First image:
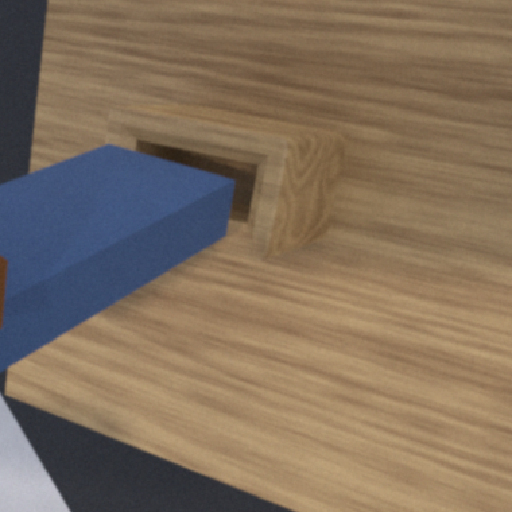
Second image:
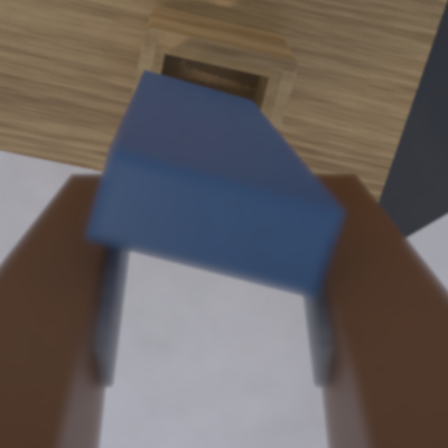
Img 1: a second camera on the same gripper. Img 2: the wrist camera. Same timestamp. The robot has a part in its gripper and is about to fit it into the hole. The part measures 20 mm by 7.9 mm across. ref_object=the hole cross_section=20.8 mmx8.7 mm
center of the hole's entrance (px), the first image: (184, 181)
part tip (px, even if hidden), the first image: (169, 187)
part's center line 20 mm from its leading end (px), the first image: (87, 226)
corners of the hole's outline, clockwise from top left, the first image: (130, 139), (252, 166), (241, 225), (122, 195)
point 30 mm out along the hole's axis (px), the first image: (71, 199)
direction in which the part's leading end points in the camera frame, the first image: [0.58, -0.36, 0.73]
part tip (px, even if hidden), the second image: (192, 106)
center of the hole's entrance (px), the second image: (212, 89)
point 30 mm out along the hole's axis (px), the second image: (215, 140)
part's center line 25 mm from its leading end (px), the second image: (197, 128)
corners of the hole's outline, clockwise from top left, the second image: (164, 56), (270, 79), (259, 121), (155, 99)
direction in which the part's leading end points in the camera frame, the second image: [-0.05, -0.22, 0.97]
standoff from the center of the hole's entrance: 12 mm
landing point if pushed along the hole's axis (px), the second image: (193, 89)
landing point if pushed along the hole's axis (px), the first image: (206, 181)
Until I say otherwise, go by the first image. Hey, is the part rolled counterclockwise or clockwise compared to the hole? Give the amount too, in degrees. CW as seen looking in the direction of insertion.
3 deg clockwise
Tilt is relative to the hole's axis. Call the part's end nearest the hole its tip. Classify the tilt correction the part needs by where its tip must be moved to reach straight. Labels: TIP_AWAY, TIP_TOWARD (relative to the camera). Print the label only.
TIP_AWAY
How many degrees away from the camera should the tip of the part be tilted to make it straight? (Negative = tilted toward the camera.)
3°
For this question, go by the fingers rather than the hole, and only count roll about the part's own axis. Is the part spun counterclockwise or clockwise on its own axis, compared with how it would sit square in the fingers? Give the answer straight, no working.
clockwise
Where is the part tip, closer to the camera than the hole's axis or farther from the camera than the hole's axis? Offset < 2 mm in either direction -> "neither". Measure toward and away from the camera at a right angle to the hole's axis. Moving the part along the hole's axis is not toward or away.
closer
